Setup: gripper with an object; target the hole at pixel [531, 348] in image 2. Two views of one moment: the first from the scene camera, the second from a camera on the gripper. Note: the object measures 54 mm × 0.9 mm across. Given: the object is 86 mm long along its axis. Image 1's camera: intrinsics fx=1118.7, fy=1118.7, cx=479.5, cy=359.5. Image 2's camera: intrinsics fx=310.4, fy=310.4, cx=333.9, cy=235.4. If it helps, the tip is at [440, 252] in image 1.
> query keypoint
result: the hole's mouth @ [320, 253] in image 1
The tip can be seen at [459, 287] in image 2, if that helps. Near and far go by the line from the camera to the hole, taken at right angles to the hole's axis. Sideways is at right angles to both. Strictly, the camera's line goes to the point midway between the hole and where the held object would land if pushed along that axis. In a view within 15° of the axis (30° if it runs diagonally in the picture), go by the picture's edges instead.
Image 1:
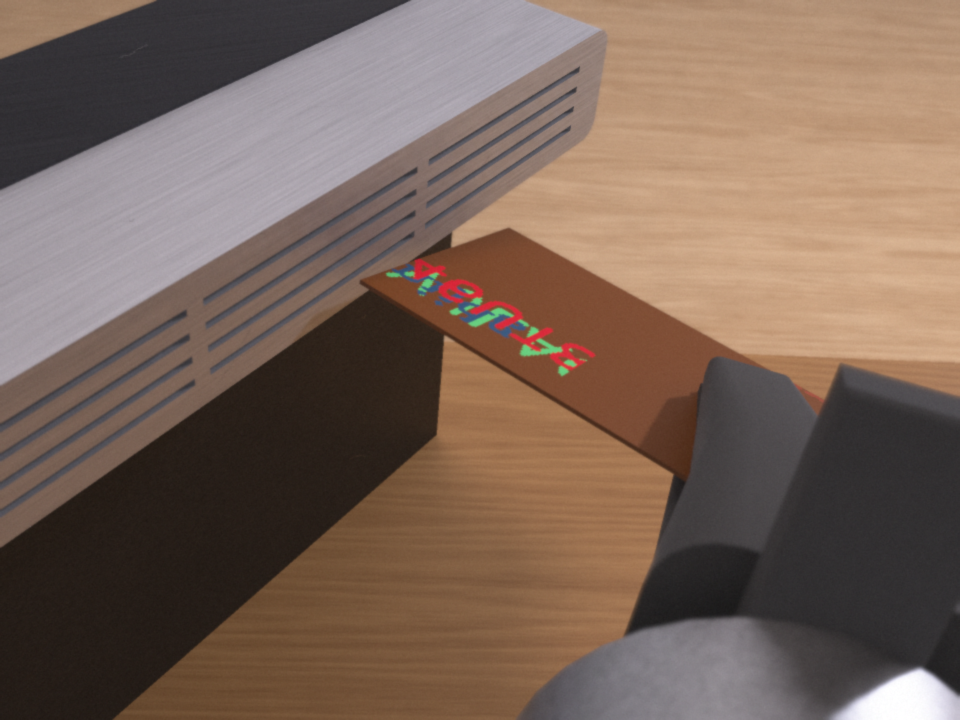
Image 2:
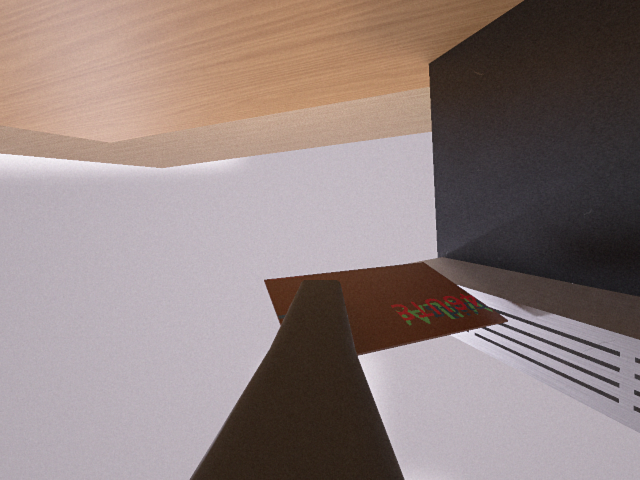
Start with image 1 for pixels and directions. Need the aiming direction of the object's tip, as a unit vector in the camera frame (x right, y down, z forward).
[-0.80, -0.48, 0.36]
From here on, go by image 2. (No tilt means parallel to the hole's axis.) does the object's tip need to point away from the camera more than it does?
no
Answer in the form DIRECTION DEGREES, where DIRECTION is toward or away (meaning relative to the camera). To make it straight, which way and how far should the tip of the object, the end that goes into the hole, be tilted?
toward 2
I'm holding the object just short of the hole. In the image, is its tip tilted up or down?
Down
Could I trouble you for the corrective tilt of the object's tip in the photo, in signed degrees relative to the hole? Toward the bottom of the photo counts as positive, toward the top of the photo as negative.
-3°
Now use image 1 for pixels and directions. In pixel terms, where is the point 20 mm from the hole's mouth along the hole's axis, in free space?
[408, 299]
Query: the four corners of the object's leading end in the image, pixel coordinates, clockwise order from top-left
[364, 277], [505, 227], [503, 231], [362, 281]
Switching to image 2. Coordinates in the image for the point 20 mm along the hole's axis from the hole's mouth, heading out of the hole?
[492, 362]
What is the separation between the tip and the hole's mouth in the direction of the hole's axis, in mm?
2 mm
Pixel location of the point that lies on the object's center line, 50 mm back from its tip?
[364, 301]
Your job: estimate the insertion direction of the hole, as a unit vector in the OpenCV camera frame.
[0.92, -0.12, 0.36]
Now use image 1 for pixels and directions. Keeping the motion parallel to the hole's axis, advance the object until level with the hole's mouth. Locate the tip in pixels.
[430, 247]
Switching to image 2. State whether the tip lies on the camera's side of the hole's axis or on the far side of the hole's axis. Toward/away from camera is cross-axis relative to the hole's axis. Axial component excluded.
Far side
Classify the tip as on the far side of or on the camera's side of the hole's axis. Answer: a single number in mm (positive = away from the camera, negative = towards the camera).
21
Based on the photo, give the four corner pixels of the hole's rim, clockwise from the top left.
[475, 322], [616, 381], [615, 386], [475, 325]
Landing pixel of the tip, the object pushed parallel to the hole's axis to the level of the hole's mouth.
[463, 286]
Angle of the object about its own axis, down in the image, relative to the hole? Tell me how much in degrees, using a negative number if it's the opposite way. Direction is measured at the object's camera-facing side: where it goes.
16
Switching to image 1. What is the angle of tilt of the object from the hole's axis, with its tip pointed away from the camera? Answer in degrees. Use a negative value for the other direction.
-2
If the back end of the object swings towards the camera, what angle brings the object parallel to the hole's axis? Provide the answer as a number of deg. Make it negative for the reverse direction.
2
